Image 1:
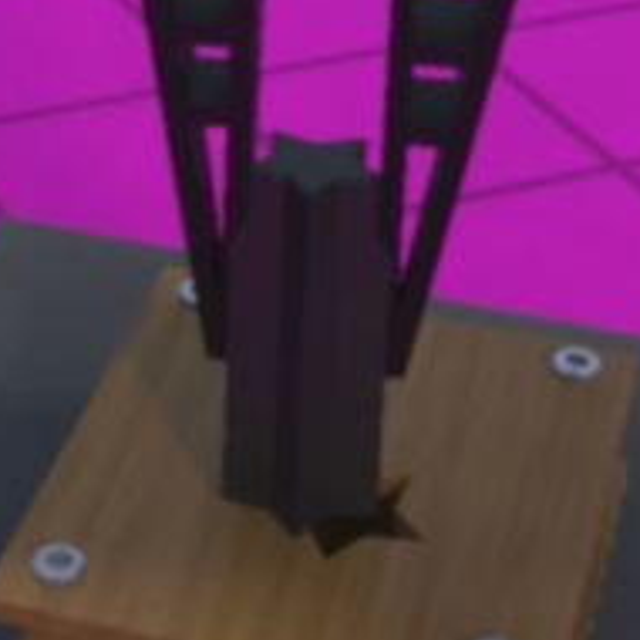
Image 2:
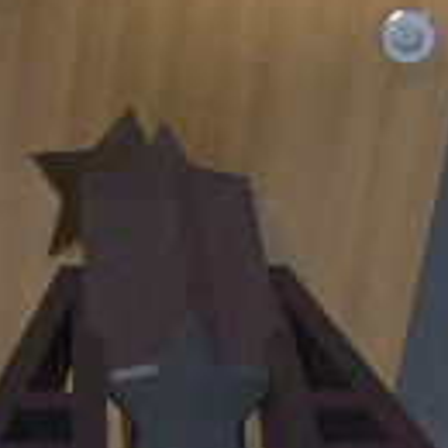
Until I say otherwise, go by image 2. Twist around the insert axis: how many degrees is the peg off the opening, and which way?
9°, counterclockwise
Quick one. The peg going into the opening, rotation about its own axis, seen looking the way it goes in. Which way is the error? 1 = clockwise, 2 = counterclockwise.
2
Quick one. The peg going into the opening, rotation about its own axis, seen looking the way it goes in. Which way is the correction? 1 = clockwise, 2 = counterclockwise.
1
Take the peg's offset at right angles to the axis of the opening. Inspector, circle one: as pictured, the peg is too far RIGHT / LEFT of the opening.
Right
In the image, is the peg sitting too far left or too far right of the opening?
Right
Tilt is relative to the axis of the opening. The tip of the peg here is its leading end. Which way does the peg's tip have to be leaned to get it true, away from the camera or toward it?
Away
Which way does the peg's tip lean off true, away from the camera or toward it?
Toward
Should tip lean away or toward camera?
away
